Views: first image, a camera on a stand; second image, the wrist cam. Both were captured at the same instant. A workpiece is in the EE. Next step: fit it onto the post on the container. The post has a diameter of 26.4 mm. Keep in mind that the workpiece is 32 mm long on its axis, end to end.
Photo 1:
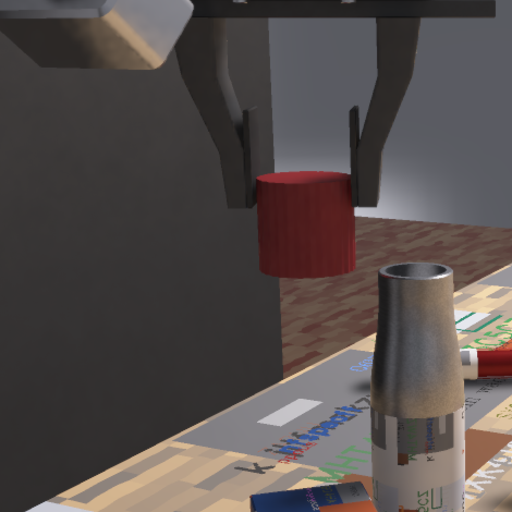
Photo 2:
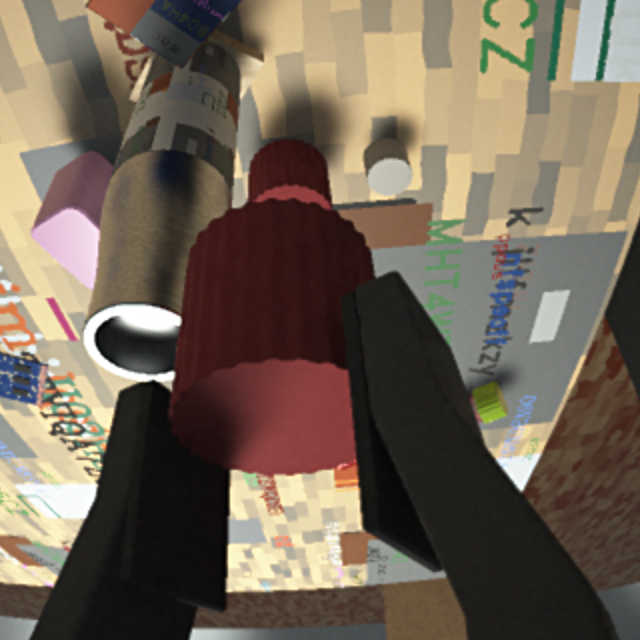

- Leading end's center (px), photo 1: x=308, y=268
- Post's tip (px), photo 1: x=415, y=270
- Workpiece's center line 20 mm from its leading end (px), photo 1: x=306, y=210
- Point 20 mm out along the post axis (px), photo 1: x=414, y=213
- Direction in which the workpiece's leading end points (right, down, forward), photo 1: [-0.01, 0.98, 0.22]
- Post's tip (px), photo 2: x=143, y=345
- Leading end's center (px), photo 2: x=280, y=270
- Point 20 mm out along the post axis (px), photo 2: x=130, y=427
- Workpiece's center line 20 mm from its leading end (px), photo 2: x=281, y=362
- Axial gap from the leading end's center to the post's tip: 2 mm
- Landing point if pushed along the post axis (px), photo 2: x=280, y=263
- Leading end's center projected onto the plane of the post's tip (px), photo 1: x=308, y=273
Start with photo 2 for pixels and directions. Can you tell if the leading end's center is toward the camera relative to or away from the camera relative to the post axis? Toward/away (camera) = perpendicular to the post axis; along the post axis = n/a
Toward
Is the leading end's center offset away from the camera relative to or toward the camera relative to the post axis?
Toward
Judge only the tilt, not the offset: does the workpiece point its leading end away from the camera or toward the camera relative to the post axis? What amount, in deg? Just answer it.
0.6° toward
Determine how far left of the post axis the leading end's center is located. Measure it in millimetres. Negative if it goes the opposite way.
-25
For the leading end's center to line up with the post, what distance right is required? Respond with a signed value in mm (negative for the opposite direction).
-25
